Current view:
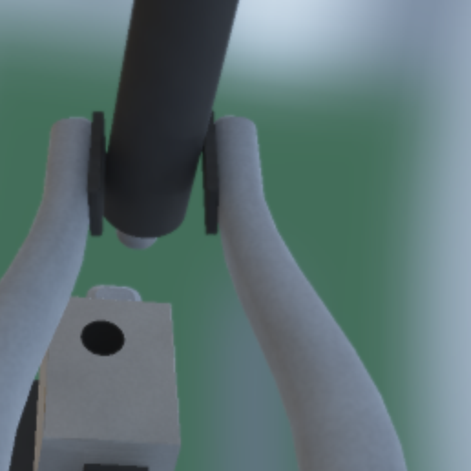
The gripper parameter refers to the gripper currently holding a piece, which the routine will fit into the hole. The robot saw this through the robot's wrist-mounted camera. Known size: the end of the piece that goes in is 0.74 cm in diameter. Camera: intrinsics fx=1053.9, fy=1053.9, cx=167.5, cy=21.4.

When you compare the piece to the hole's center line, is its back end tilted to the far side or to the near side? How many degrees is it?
5 degrees to the near side
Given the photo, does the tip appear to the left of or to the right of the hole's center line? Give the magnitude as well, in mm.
2 mm right
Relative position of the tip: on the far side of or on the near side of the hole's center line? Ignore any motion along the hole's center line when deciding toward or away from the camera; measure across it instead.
far side
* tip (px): (136, 234)
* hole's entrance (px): (102, 337)
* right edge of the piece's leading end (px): (156, 238)
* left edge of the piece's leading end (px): (116, 230)
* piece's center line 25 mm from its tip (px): (157, 133)
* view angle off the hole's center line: 41 degrees
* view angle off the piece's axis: 41 degrees
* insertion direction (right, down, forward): [-0.16, 0.83, 0.54]
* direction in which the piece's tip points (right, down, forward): [-0.16, 0.78, 0.61]
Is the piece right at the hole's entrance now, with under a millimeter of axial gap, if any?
no
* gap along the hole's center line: 16 mm
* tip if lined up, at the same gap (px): (114, 274)
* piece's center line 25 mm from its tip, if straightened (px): (157, 124)
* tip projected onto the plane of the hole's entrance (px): (124, 296)
